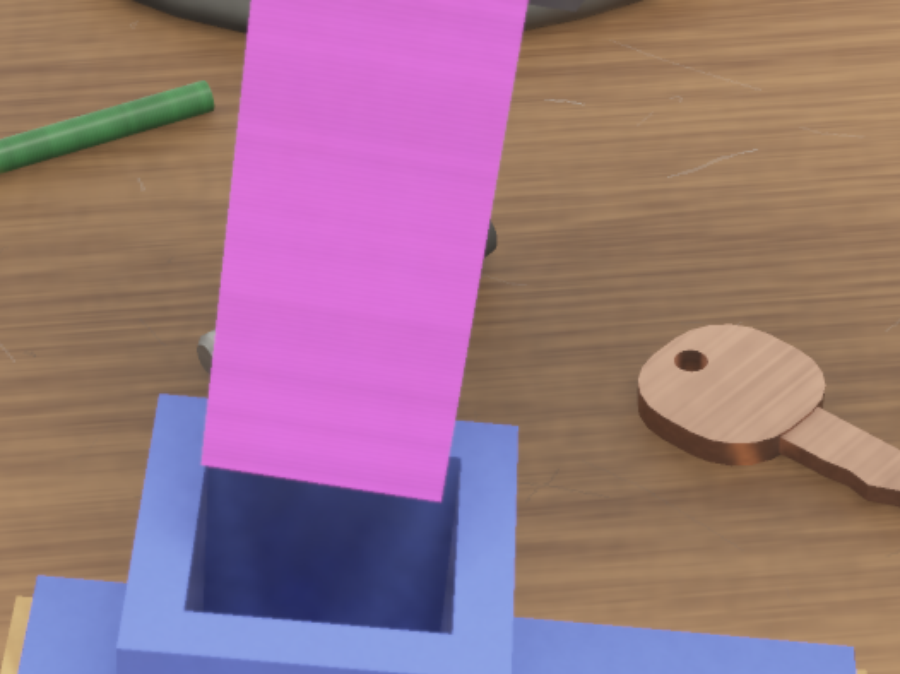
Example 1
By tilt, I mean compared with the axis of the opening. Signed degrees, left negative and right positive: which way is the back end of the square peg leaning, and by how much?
+3°

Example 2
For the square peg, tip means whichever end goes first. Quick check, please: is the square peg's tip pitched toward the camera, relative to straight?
Yes

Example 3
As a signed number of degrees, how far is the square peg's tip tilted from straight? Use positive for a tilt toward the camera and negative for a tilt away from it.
+7°

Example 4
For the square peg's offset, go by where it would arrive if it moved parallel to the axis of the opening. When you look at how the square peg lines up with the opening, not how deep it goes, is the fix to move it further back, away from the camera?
No

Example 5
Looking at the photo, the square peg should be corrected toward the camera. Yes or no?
Yes

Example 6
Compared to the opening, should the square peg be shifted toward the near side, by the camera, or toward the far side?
Toward the near side, 3.1 mm.

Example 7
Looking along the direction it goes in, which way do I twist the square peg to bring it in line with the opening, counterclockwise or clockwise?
Twist it 2° counterclockwise.

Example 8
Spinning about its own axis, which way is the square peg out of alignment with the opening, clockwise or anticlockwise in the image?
It's out clockwise.

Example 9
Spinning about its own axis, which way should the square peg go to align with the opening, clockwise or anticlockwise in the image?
It should go anticlockwise.
